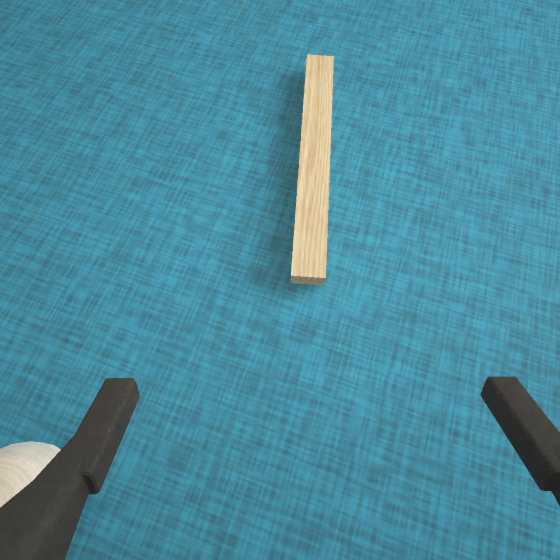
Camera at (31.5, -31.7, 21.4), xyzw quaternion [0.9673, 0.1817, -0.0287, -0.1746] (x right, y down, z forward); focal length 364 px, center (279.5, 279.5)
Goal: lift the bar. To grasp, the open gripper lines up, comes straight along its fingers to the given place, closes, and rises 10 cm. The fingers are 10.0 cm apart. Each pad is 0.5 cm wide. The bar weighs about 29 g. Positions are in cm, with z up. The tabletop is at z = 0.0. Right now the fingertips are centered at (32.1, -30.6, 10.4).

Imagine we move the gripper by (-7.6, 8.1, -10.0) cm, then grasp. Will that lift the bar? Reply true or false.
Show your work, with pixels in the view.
Open fingertips: (150, 231) and (305, 231)
Their height above the table: 0.5 cm
Way in: a finger hits the bar at (319, 247).
Answer: false
